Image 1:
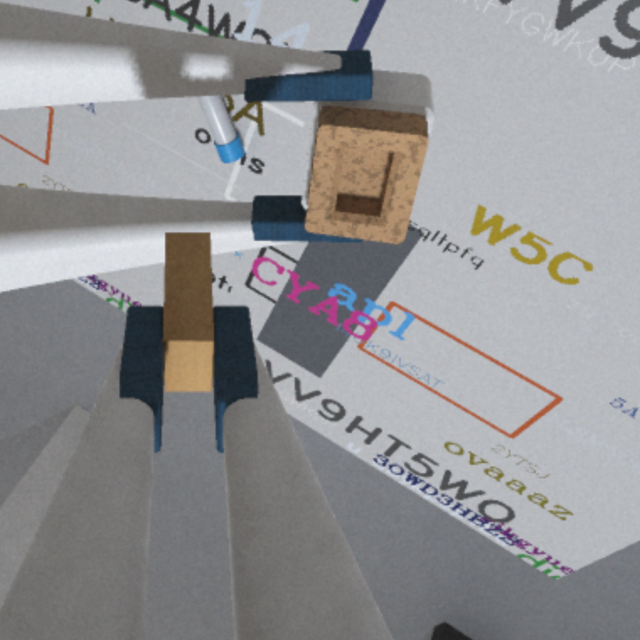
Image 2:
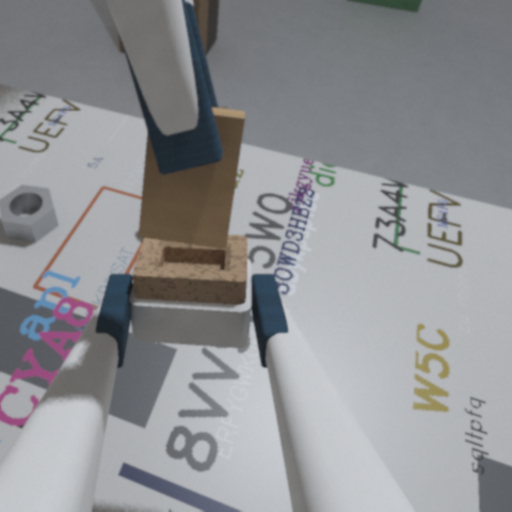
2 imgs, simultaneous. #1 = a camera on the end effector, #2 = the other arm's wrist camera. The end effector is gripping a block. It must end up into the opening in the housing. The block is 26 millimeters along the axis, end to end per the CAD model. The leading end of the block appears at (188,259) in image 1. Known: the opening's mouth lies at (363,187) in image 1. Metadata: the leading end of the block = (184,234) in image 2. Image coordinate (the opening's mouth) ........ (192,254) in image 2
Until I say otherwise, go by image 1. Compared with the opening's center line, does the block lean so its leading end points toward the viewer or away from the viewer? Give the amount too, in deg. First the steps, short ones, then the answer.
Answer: If it were straight, the block would be seen about 46° from end-on
It's seen about 51° from end-on
Its rear end leans 51 - 46 = 5° away from the viewer, so its leading end points toward the viewer
Answer: 5° toward
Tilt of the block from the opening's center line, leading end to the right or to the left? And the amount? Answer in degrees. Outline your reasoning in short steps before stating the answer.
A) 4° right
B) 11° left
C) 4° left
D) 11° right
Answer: Leading end at (188,259)
20 mm back along its center line: (188,340)
If it were straight, that would be at (168,332)
The difference has a component of 20.3 px to the right
At about 5.23 px/mm, that's 20.3 / 5.23 = 3.9 mm
Its rear end leans asin(3.9 / 20) = 11° that way, so its leading end points to the left
Answer: B
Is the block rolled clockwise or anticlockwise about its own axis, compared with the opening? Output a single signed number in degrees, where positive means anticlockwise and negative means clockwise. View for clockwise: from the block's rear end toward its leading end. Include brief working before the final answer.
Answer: Across its leading end, its midline runs from (166,259) to (209,259)
Matched to the opening, that would run from (166,259) to (209,259)
So it's rolled about 0°
Answer: 0
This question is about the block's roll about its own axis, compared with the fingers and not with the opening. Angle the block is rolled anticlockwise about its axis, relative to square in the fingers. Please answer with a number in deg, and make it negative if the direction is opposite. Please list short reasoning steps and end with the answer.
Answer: Across its leading end, its midline runs from (166,259) to (209,259)
Square in the fingers, that would run from (166,259) to (209,259)
So it's rolled about 0°
Answer: 0
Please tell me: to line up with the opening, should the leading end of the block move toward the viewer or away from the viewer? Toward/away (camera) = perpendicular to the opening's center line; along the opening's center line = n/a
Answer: Toward
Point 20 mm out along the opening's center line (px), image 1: (360,247)
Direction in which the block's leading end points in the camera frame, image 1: [0.02, -0.71, 0.70]
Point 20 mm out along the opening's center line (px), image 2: (192,193)
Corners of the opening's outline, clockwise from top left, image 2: (163,242), (226,245), (224,266), (157,263)
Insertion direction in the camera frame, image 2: [0.01, 0.89, 0.46]
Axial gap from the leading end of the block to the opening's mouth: 28.8 mm
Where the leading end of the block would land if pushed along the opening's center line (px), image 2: (186,340)
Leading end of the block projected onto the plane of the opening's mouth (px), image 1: (211,174)
